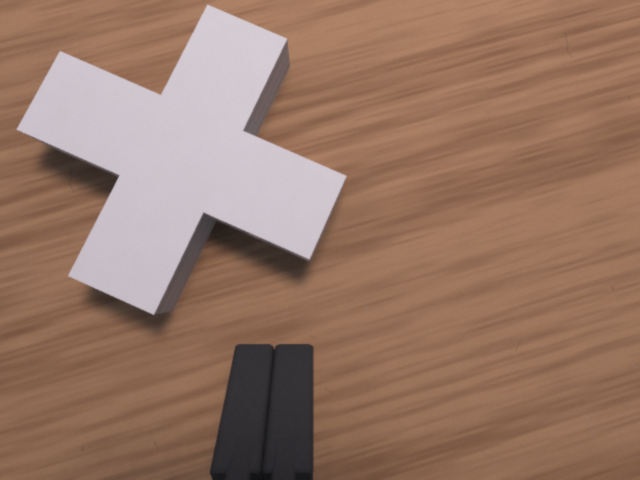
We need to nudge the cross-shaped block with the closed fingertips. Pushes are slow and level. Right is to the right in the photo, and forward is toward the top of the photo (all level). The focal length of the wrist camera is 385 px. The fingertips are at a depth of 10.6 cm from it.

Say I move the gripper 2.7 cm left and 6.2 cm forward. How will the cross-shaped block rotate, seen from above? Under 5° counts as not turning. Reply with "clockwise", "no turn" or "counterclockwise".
no turn
